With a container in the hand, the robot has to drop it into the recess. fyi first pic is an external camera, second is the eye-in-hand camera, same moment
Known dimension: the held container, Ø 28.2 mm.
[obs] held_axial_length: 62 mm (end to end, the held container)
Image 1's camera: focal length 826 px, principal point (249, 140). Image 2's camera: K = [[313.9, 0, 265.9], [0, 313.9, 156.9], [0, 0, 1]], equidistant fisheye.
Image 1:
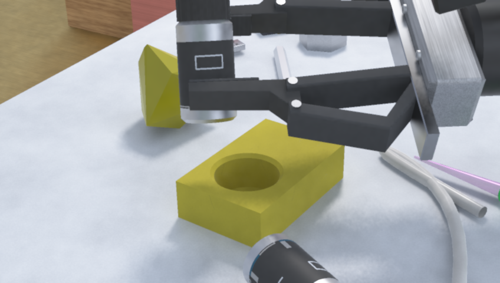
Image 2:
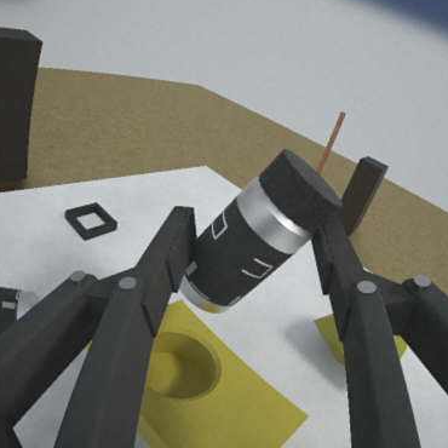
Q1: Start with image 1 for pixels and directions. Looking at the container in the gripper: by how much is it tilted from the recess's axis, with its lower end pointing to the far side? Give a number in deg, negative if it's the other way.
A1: -22

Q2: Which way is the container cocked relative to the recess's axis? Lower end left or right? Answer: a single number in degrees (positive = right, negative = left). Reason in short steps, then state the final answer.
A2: Lower end at (209, 120)
50 mm back along its center line: (203, 20)
If it were straight, that would be at (205, 27)
The difference has a component of 2.3 px left
At about 2.07 px/mm, that's 2.3 / 2.07 = 1.1 mm
Its top leans asin(1.1 / 50) = 1° that way, so its lower end points right
=> 1

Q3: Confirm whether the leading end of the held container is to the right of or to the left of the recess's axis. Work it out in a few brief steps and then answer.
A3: Lower end at (209, 120), recess at (246, 171)
Gap along the axis ≈ 30.6 mm
Pushed straight in, it lands at (211, 172)
Its miss has a component of 35.3 px left
Scale that way ≈ 1.92 px/mm
Offset = 35.3 / 1.92 = 18.4 mm
=> Left
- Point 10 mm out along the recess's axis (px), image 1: (246, 154)
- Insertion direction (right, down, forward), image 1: [0.01, 0.87, 0.49]
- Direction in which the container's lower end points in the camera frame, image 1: [0.05, 0.99, 0.13]
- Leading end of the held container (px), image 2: (201, 285)
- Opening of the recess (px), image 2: (176, 361)
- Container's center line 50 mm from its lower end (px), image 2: (288, 202)
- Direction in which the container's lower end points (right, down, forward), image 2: [-0.66, 0.71, 0.22]
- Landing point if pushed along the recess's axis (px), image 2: (186, 330)

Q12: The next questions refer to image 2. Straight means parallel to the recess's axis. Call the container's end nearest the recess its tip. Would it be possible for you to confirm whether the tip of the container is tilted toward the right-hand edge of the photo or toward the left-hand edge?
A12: It is tilted toward the left-hand edge.
